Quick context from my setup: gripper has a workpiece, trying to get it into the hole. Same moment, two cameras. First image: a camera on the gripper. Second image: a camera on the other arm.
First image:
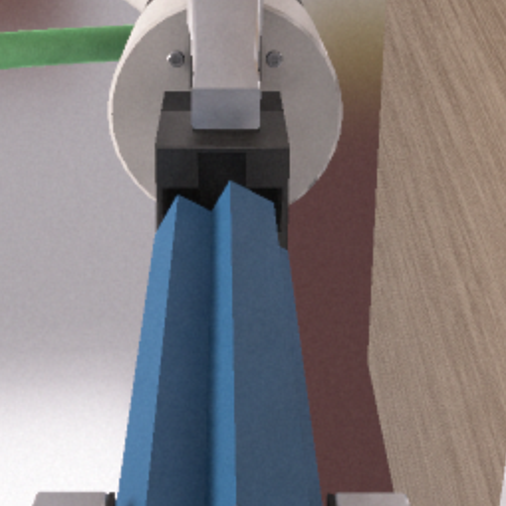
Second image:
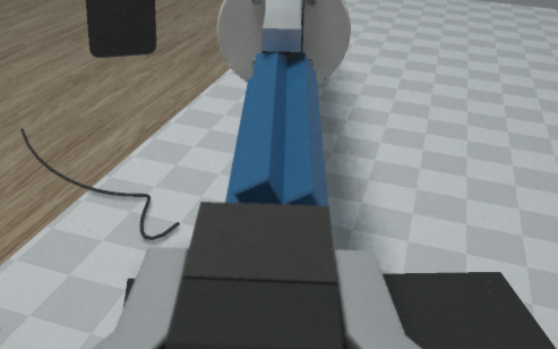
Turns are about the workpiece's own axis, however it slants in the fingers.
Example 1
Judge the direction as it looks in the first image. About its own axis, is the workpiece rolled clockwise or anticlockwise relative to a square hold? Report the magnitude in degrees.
Clockwise, 29 degrees
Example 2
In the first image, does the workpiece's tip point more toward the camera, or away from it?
Away
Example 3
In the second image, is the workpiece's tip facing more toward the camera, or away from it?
Toward
